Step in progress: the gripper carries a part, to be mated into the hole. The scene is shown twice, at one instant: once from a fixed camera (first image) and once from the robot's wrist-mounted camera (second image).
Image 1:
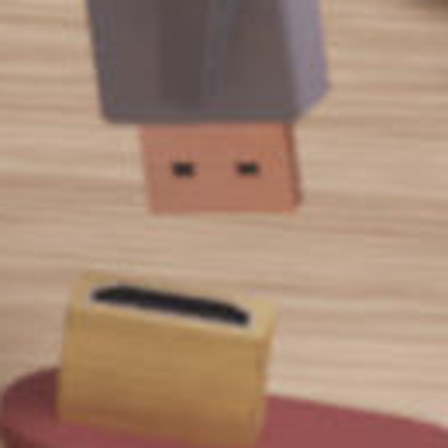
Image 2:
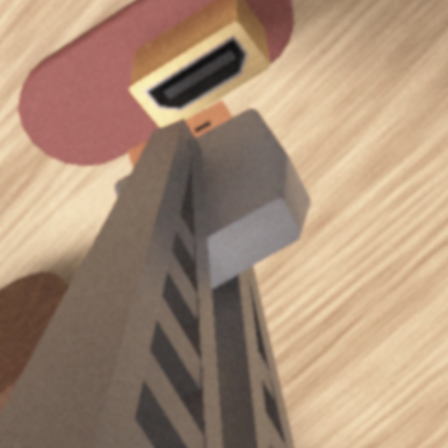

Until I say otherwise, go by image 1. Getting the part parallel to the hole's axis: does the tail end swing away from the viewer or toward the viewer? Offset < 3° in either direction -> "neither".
Toward
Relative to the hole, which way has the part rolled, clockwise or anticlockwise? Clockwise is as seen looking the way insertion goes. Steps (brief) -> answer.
Across its tip, its midline runs from (158, 207) to (302, 205)
Matched to the hole, that would run from (154, 211) to (305, 200)
So it's rolled about 10° clockwise
=> Clockwise
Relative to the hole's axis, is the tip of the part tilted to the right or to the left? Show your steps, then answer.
Tip at (229, 206)
10 mm back along its center line: (215, 100)
If it were straight, that would be at (241, 102)
The difference has a component of 26.3 px to the left
At about 11.12 px/mm, that's 26.3 / 11.12 = 2.4 mm
Its tail end leans asin(2.4 / 10) = 14° that way, so its tip points to the right
=> Right
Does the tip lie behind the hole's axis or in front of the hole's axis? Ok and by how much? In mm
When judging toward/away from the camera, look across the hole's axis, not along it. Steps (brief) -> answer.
Image 1: tip at (229, 206), hole at (172, 304)
Image 2: tip at (181, 138), hole at (199, 77)
Let g be the gap along the axis, d the offset away from image 1's camera, and s the offset to the right in image 1
s ≈ 4.2 mm
In image 1 it looks 9.2 mm out along the axis: 0.92 g + 0.4 d = 9.2
In image 2 it looks -2.4 mm across the axis (right is positive): 0.67 d - 0.74 s = -2.4
Solving: g = 9.5 mm, d = 1.1 mm
=> Behind, 1.1 mm
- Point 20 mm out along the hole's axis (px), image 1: (194, 97)
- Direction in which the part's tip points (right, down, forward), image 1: [0.13, 0.98, 0.14]
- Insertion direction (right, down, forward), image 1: [-0.10, 0.97, 0.23]
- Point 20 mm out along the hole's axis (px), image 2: (199, 157)
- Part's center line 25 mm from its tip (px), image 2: (229, 235)
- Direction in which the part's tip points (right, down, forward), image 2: [-0.25, -0.30, 0.92]
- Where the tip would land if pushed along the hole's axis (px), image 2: (182, 101)
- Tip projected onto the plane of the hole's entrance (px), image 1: (219, 304)
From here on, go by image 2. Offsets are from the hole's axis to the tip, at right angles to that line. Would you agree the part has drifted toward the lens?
No
